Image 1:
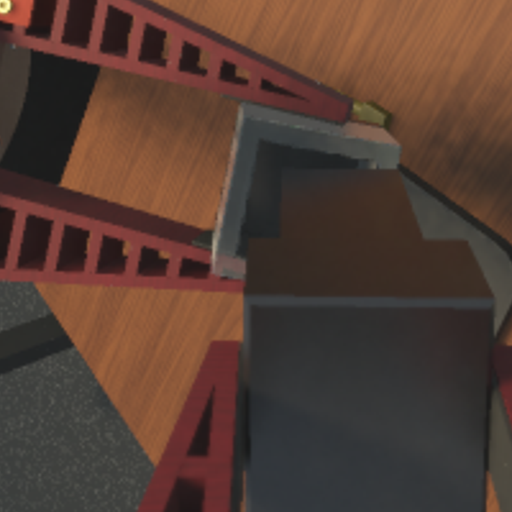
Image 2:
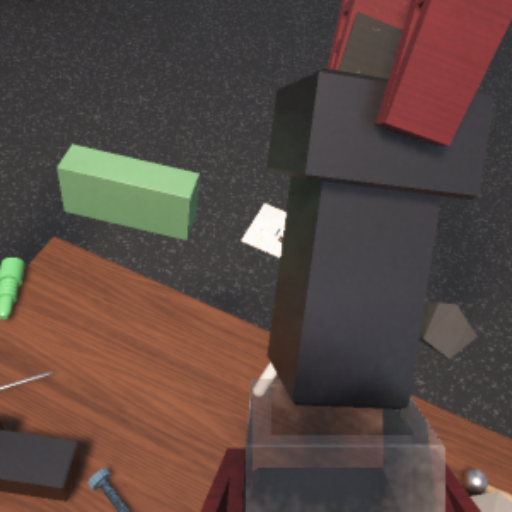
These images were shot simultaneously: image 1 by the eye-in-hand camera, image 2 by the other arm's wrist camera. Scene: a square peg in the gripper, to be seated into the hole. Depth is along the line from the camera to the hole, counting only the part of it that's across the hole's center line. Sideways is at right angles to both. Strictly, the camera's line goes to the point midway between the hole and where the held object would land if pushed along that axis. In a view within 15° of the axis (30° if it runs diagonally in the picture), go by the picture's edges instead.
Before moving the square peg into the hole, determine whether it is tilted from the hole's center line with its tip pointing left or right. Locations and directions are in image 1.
right
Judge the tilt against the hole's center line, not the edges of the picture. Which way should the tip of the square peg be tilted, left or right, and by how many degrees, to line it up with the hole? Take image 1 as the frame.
Left, 7 degrees
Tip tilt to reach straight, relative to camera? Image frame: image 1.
5° away from the camera.
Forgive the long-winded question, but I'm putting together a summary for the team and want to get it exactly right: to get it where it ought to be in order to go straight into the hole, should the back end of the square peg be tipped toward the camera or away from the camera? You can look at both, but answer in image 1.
Toward
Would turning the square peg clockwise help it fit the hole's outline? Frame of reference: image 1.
Yes.
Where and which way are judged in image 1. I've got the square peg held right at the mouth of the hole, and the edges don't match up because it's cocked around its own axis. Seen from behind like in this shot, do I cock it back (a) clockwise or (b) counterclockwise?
a
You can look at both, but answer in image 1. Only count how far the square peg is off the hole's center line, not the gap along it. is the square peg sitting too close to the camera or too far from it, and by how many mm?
too far from the camera, 4.6 mm
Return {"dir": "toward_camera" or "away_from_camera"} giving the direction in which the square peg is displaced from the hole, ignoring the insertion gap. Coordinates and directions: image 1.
{"dir": "away_from_camera"}
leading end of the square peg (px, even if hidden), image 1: [338, 221]
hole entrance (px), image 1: [307, 210]
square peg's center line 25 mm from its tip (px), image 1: [346, 271]
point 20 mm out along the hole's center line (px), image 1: [316, 236]
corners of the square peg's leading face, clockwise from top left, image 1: [286, 171], [392, 172], [390, 271], [286, 269]
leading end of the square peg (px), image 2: [331, 384]
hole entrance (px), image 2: [333, 406]
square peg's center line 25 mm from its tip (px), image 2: [345, 285]
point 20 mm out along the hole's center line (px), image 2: [332, 321]
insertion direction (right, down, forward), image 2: [0.01, 1.00, 0.03]
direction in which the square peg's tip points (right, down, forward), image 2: [-0.13, 0.99, 0.08]
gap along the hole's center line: 2.7 mm
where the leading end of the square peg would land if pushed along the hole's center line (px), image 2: [331, 394]
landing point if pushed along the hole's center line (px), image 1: [337, 218]
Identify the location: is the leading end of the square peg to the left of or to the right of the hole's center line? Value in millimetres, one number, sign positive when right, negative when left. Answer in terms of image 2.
-0.4
